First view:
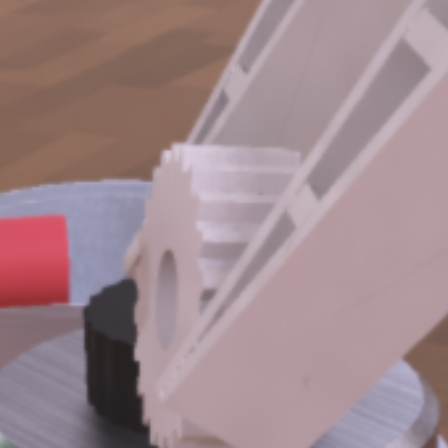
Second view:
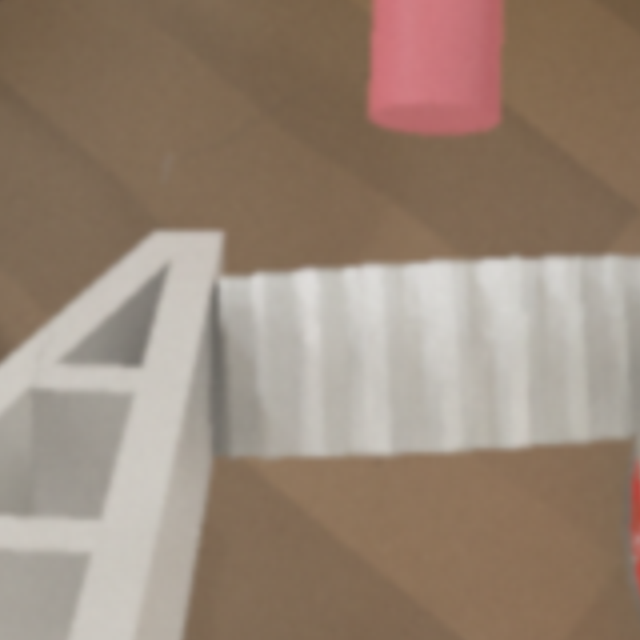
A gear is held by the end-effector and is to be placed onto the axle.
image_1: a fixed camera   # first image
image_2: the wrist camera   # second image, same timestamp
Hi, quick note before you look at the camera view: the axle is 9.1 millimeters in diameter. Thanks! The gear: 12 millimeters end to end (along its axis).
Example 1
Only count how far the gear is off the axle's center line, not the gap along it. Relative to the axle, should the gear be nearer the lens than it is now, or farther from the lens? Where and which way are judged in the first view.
Nearer
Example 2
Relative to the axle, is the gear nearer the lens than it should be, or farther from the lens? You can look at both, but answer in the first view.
Farther
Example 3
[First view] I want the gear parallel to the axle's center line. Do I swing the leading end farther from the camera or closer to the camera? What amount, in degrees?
7° farther
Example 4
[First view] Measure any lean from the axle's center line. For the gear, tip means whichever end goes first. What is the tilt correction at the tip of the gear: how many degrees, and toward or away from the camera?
7° away from the camera
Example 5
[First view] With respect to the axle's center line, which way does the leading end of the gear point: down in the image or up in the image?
up
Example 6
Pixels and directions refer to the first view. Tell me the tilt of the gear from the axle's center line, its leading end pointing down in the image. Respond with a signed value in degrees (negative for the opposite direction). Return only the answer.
-5
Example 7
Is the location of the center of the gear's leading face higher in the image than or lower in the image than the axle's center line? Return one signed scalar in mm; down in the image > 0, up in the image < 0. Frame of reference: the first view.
4.7
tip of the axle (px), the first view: x=66, y=259
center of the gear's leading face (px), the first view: x=166, y=299
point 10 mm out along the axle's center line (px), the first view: x=165, y=252
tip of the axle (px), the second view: x=434, y=118
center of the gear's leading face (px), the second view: x=428, y=271
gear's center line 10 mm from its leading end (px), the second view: x=435, y=413
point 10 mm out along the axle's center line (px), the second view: x=429, y=259
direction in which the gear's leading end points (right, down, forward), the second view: [-0.05, -0.99, 0.11]
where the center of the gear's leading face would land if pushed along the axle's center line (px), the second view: x=432, y=135
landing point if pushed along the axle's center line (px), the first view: x=68, y=305
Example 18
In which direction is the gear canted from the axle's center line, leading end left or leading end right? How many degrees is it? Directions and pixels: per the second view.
5° left
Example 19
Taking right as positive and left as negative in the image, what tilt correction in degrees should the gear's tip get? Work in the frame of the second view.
5°
